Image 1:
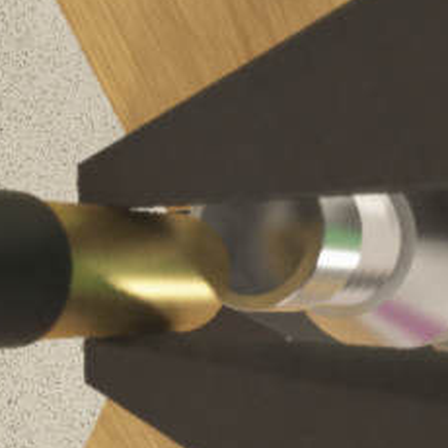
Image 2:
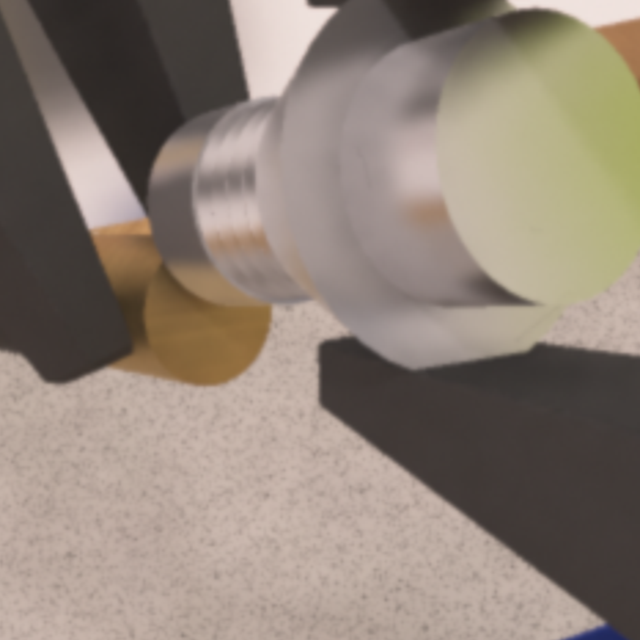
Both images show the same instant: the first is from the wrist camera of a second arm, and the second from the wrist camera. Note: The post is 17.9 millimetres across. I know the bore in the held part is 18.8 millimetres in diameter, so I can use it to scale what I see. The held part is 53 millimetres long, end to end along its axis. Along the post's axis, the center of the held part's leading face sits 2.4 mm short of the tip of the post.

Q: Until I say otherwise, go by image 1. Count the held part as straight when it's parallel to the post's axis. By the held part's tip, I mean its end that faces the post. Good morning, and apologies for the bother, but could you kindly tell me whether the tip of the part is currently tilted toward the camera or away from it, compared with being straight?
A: Away

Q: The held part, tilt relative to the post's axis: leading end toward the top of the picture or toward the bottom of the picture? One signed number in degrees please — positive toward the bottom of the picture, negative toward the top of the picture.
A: 0

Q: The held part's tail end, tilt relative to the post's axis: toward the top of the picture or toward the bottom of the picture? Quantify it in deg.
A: 0 degrees

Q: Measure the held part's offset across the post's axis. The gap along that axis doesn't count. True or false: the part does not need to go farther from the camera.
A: False

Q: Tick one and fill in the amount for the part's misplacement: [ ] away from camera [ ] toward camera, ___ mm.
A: Toward camera, 10.5 mm

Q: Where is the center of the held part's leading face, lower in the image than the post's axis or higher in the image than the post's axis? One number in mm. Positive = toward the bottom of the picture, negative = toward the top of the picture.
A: -6.6
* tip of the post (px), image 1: (177, 272)
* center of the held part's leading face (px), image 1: (250, 232)
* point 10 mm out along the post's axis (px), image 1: (211, 273)
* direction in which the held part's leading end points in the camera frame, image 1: [-0.74, -0.02, -0.67]
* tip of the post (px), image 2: (210, 311)
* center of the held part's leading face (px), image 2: (234, 207)
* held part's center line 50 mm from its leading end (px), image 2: (526, 159)
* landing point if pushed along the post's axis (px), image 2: (223, 207)
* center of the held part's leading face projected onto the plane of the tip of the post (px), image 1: (242, 231)
